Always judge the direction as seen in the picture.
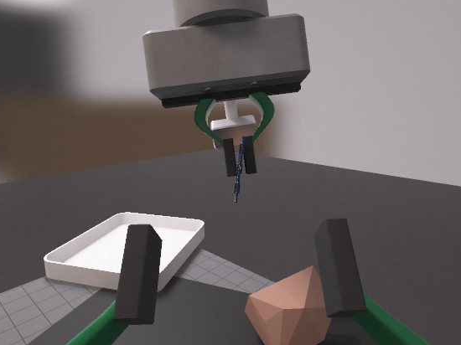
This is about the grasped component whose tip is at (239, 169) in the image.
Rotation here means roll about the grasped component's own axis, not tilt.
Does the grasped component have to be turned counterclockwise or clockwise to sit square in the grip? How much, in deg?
15° counterclockwise
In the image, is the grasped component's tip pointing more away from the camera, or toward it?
toward
